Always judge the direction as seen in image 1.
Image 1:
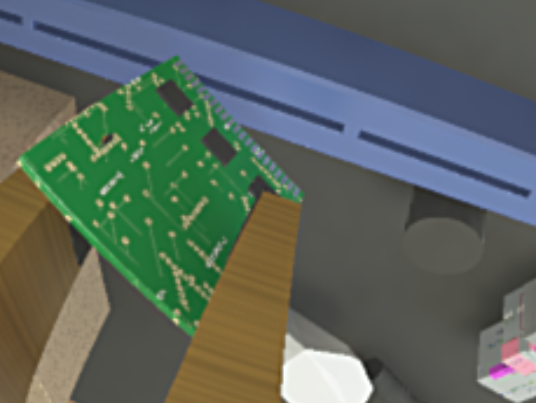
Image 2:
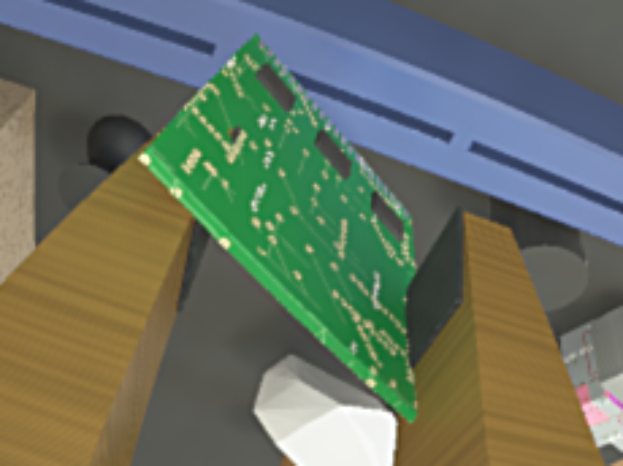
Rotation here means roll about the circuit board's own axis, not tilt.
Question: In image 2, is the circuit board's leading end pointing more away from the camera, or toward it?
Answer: Away

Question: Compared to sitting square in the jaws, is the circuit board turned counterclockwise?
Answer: No

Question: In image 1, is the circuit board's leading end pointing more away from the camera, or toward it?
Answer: Away

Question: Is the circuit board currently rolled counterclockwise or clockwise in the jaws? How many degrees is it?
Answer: Clockwise, 30°
